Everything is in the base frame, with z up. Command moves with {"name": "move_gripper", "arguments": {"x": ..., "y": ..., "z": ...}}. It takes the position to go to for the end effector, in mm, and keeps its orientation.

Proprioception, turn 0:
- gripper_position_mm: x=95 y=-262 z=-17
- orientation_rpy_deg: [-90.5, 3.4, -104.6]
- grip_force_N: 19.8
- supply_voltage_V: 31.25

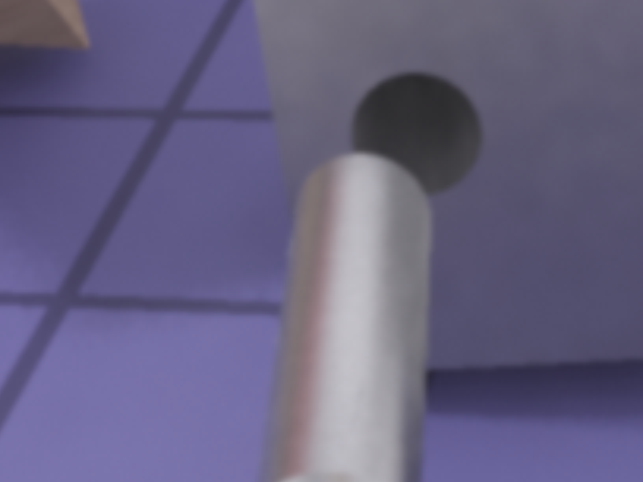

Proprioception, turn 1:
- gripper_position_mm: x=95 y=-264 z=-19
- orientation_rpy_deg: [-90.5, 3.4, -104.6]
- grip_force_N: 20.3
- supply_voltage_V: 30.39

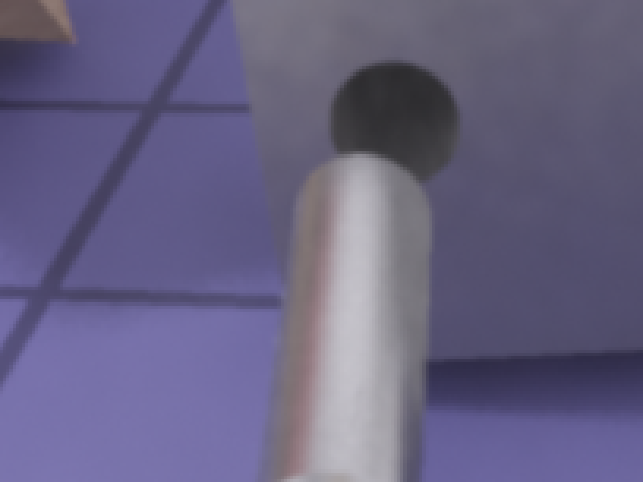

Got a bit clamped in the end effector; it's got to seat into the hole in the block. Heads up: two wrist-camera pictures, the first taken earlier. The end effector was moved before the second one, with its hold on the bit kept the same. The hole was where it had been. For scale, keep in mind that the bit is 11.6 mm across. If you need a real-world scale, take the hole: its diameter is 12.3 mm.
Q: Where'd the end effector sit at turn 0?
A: x=95 y=-262 z=-17
